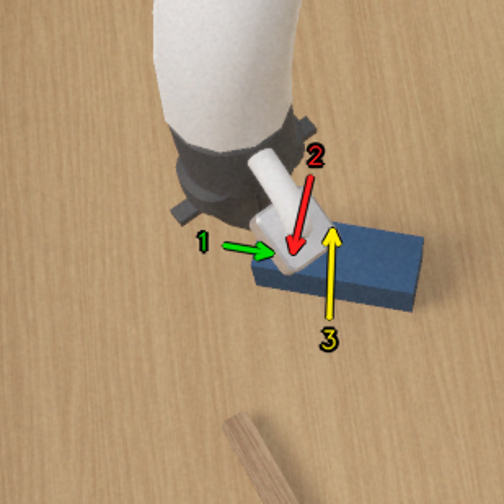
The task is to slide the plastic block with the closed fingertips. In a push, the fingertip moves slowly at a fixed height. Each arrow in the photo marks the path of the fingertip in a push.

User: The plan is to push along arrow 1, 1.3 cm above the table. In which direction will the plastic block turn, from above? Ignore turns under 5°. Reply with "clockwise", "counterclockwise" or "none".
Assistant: none
